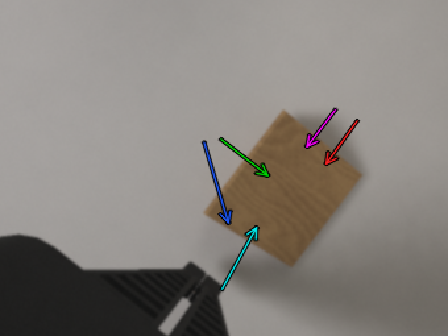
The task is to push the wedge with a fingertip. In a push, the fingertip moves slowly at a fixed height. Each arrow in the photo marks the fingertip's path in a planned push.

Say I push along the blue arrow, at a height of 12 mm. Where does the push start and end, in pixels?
From [204, 142] to [228, 222]

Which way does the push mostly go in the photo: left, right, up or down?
down

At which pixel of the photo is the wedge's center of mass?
[277, 183]

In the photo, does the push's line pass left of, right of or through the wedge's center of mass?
Left of it

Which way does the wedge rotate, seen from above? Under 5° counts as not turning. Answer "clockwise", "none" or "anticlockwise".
anticlockwise
